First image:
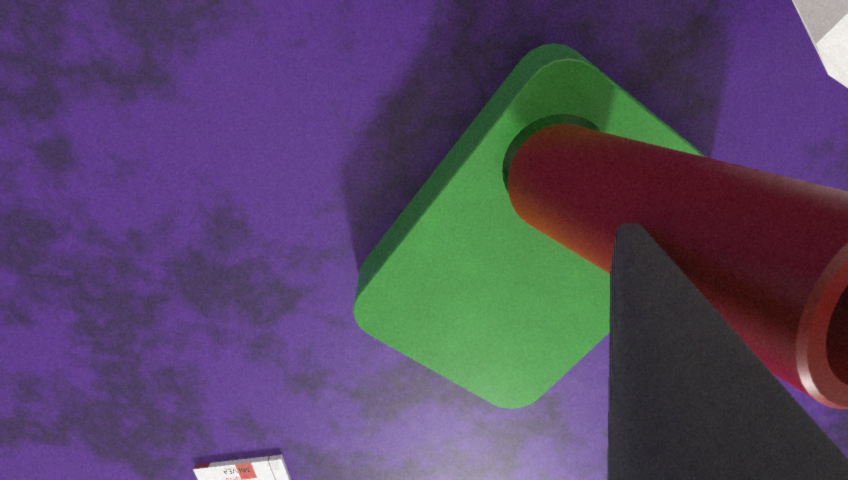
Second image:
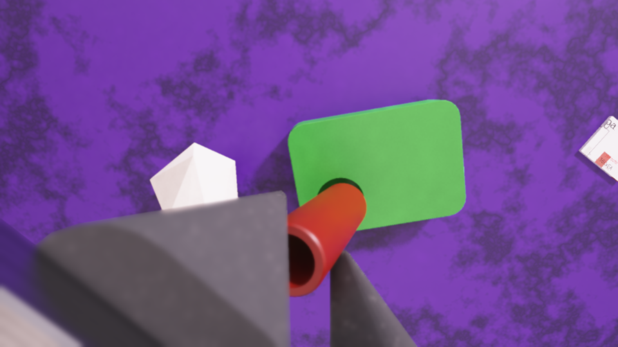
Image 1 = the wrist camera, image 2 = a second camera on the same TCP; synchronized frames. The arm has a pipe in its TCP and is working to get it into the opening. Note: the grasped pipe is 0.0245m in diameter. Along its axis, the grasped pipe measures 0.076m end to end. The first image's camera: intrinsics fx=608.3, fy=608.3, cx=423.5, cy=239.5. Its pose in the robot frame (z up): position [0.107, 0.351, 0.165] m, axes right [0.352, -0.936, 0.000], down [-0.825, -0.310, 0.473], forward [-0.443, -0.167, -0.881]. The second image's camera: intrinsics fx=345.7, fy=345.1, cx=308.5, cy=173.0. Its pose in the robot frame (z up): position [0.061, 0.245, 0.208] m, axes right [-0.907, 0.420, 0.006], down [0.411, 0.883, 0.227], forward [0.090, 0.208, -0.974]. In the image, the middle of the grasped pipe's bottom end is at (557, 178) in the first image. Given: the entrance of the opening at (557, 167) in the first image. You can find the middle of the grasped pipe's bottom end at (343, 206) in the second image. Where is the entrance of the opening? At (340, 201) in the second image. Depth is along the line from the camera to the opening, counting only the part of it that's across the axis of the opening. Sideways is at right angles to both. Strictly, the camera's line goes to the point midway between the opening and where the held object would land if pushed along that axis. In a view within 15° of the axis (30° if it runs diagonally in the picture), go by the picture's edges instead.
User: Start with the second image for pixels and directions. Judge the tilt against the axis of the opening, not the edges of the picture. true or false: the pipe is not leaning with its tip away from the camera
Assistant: false

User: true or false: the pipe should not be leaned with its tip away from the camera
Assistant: true

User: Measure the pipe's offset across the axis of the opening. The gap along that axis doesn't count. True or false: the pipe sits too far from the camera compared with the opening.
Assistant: True

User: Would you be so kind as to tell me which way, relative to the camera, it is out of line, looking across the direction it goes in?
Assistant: Away from the camera

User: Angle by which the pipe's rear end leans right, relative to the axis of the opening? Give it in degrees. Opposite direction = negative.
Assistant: -17

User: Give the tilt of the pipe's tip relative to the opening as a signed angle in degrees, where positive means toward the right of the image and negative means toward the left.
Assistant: +17°

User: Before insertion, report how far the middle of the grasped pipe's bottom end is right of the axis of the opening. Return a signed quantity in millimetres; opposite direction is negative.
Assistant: 0.5

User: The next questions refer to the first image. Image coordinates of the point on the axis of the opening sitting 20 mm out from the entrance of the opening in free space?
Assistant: (575, 203)

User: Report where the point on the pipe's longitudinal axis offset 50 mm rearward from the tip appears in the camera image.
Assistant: (718, 245)

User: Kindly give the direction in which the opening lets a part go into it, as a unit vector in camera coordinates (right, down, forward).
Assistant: [0.00, -0.47, 0.88]

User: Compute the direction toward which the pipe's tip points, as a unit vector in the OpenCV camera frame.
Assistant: [-0.29, -0.30, 0.91]

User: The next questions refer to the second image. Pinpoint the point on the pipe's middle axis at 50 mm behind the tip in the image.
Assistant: (313, 235)

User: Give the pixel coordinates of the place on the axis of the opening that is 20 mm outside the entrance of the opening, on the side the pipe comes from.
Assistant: (344, 213)

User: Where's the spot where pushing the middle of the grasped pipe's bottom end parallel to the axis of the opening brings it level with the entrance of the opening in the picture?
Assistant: (341, 202)

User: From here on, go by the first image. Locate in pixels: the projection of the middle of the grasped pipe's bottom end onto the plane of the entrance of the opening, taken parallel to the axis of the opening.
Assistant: (551, 167)
